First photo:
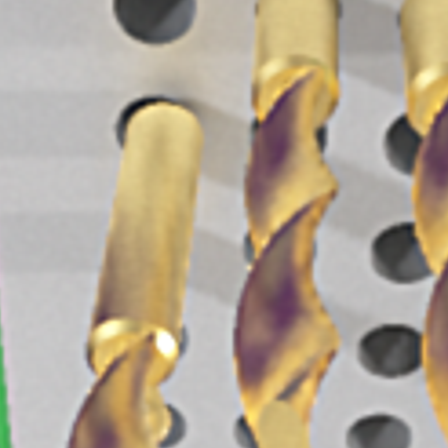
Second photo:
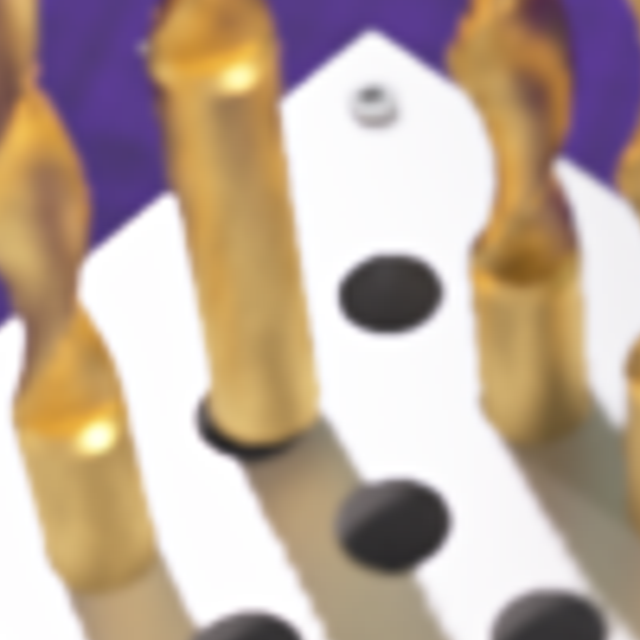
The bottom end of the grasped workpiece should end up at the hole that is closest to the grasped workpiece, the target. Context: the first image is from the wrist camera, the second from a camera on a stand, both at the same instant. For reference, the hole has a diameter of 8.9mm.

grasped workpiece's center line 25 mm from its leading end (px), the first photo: (144, 269)
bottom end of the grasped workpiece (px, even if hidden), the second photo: (268, 401)
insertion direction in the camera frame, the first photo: [0.09, -0.72, 0.69]
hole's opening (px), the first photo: (154, 131)
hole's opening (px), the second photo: (249, 414)
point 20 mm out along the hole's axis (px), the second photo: (219, 245)
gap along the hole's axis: 2.0 mm
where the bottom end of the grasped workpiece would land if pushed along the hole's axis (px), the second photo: (270, 417)
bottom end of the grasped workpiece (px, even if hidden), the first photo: (165, 134)
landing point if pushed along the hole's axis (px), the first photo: (166, 125)
